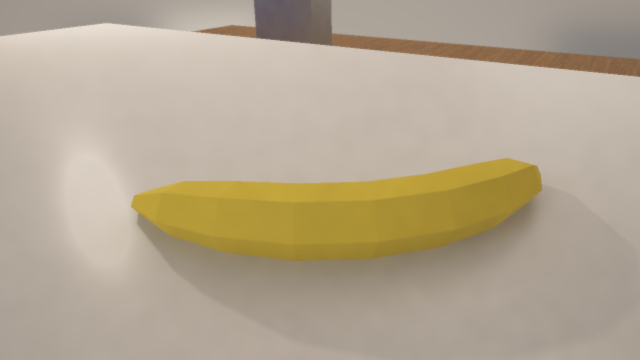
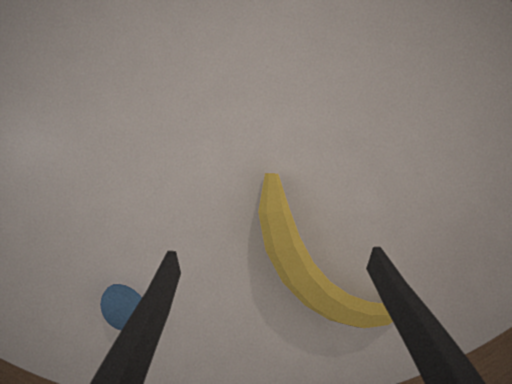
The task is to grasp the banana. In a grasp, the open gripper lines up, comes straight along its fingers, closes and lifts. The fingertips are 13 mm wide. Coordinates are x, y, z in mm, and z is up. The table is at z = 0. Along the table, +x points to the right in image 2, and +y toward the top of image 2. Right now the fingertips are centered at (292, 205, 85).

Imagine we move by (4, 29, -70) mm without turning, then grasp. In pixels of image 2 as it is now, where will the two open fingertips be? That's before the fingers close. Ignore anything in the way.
(211, 182) and (333, 182)

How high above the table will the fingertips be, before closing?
15 mm

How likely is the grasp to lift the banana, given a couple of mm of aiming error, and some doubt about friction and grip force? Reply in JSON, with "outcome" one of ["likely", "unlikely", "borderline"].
{"outcome": "unlikely"}

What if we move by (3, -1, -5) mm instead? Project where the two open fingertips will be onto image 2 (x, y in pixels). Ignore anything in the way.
(188, 261) and (370, 256)
